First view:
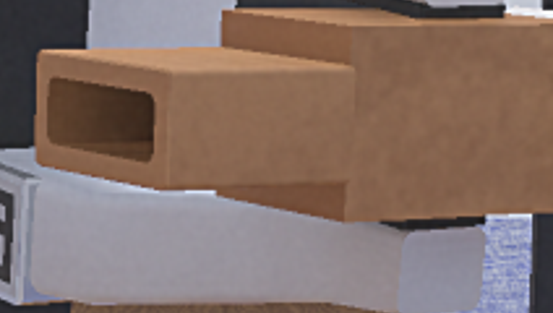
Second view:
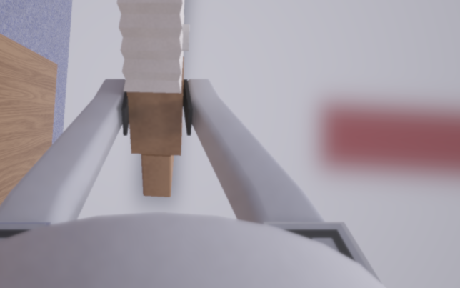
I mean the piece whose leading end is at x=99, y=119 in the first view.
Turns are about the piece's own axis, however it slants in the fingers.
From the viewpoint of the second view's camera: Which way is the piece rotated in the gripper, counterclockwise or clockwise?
clockwise
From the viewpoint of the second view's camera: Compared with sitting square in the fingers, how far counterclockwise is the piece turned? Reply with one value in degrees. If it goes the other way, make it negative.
-5
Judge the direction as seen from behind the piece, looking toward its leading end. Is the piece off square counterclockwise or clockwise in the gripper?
clockwise
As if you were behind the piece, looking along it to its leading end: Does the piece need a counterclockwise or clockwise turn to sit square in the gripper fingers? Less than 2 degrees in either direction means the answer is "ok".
counterclockwise
